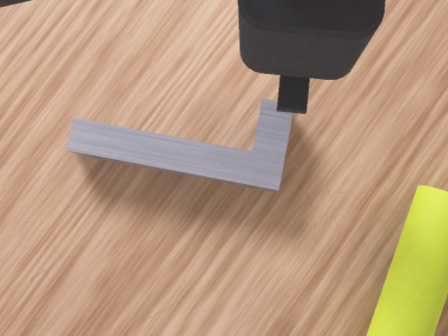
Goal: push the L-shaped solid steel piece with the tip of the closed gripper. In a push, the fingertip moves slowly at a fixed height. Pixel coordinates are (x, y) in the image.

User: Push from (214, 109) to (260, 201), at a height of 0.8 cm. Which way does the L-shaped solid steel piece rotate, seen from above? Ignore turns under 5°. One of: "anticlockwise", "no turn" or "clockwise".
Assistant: clockwise
